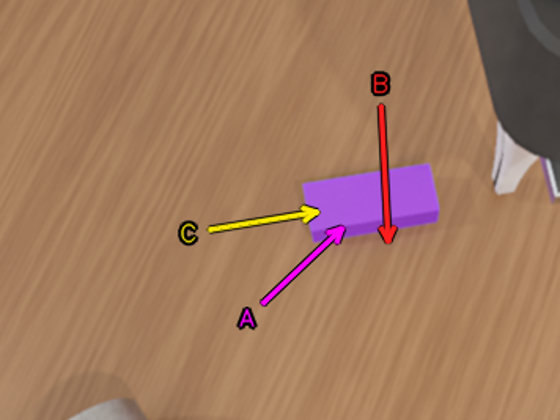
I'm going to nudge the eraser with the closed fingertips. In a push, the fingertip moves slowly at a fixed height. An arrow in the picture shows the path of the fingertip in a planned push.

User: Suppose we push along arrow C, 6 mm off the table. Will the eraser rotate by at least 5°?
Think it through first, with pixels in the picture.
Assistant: The push goes from [210, 229] to [316, 212].
In the picture, it goes mostly right.
The center of mass is at [371, 203].
The push's line passes through the center of mass.
Pushing right, through the center of mass, slides it with almost no turn.
Answer: No
